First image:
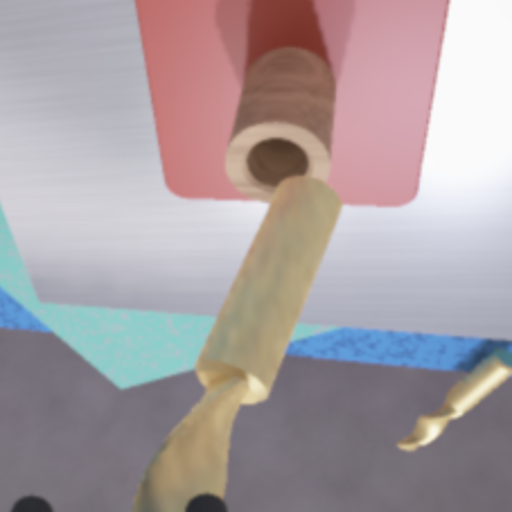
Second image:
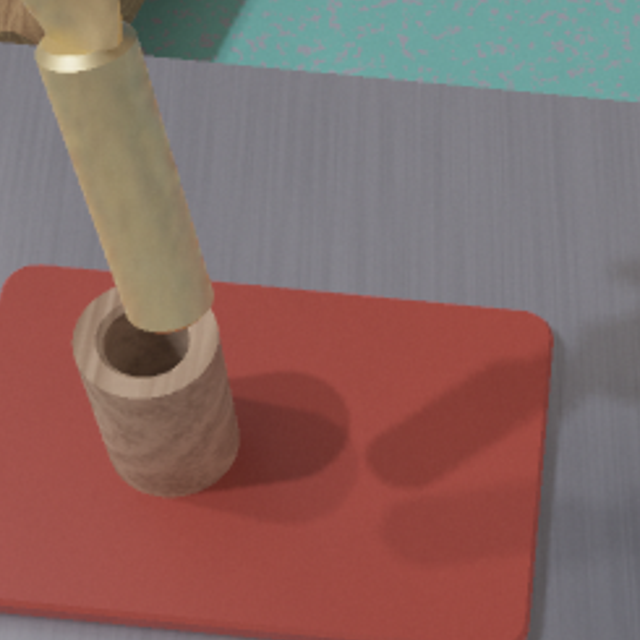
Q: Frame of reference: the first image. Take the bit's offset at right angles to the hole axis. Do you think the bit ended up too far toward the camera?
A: Yes
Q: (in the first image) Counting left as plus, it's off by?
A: -6.4 mm
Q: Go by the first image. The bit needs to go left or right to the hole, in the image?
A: Left
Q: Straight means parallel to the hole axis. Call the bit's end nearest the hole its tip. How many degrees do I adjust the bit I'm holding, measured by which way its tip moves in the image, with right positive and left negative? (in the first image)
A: -13°
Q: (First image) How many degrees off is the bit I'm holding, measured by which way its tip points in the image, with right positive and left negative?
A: 13°
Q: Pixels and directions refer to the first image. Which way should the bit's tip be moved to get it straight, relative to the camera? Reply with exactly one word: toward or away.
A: away
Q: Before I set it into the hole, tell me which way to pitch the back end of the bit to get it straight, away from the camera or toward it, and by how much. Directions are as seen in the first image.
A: Toward the camera by 11°
